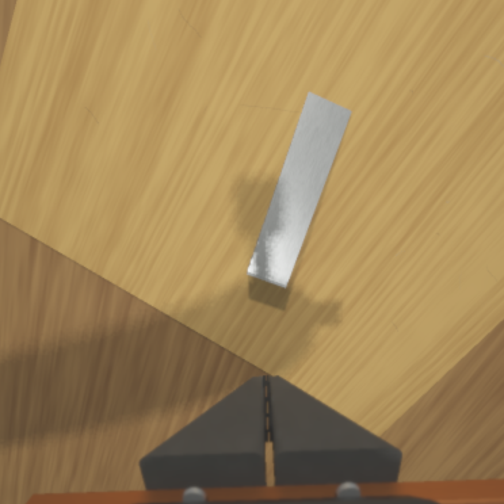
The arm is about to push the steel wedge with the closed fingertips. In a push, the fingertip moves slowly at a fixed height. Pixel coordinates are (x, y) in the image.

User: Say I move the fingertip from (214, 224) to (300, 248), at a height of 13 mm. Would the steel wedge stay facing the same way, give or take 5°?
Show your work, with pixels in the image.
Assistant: In the image, it goes mostly right.
The center of mass is at (287, 218).
The push's line passes below the center of mass.
Pushing right, below the center of mass, turns it counterclockwise.
Answer: No.
